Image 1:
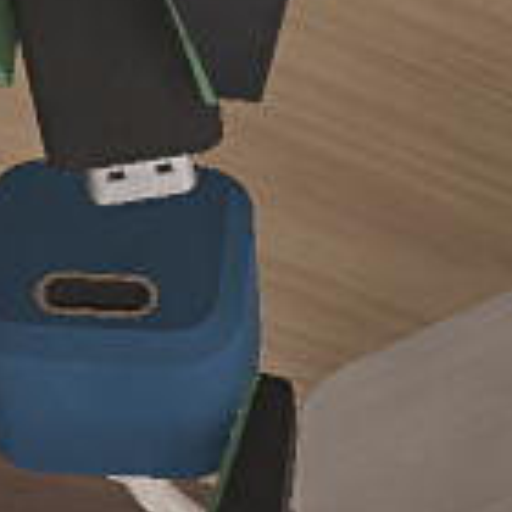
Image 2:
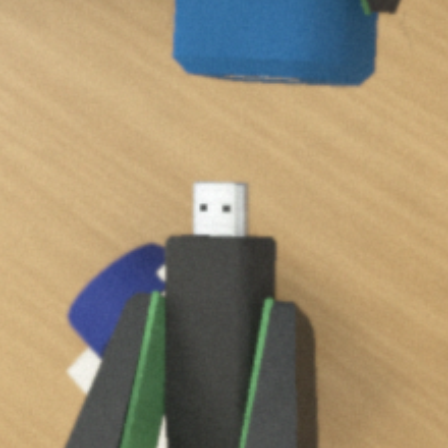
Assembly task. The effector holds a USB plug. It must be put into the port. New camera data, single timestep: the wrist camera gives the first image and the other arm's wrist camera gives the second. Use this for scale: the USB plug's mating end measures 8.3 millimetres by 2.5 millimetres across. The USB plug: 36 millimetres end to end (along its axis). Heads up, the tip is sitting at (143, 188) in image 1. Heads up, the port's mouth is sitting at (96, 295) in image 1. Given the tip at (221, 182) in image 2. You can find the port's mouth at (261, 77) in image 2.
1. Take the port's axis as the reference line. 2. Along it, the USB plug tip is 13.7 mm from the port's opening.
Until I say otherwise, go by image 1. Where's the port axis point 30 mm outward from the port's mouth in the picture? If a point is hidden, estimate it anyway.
(57, 44)
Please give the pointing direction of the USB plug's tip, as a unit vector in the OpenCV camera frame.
[-0.01, 0.58, 0.81]
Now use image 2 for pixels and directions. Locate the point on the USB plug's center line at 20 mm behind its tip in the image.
(220, 336)
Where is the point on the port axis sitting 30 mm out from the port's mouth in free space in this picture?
(248, 311)
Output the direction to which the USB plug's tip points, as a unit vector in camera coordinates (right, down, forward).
[0.01, -1.00, -0.01]
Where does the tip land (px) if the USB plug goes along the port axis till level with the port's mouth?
(227, 76)
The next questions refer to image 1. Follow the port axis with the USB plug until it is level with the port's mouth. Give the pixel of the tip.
(156, 294)
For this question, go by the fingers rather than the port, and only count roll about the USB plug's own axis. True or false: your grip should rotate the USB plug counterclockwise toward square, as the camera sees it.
False
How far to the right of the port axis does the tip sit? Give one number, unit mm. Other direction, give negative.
4.8
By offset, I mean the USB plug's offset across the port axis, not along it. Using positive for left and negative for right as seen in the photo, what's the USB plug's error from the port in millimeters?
-4.8 mm
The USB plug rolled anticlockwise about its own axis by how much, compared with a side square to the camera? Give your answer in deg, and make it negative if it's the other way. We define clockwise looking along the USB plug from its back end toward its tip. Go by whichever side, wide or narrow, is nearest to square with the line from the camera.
-1
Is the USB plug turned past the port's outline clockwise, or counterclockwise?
counterclockwise
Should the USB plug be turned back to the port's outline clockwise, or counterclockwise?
clockwise
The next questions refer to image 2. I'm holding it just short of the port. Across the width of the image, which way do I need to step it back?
To the right.
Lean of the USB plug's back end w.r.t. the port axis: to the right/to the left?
right
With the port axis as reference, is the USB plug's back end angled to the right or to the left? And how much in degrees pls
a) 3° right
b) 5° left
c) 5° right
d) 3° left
a
